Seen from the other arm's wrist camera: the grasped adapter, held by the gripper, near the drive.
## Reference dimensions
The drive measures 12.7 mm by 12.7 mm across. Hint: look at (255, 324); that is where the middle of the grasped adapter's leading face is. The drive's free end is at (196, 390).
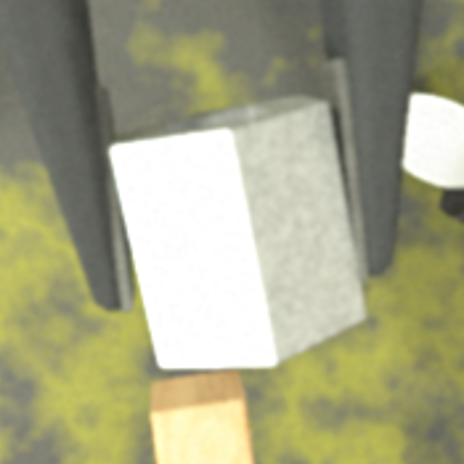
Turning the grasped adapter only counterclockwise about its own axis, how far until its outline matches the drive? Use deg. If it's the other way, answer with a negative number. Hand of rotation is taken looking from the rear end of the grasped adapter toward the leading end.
-1
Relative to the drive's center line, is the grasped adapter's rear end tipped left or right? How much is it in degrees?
Left, 4 deg
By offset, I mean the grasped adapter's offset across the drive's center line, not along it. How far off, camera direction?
4 mm too close to the camera.
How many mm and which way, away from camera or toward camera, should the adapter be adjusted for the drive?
4 mm away from the camera.
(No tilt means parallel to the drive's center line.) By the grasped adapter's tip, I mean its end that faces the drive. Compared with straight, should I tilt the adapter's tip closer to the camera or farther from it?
Closer to the camera.
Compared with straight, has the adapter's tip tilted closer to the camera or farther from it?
Farther from the camera.
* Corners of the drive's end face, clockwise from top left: (151, 382), (236, 368), (246, 399), (151, 414)
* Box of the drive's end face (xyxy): [151, 368, 246, 414]
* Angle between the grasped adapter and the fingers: 7 deg
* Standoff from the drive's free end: 0.009 m
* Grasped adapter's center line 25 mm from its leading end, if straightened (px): (231, 140)
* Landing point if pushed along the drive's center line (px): (264, 390)
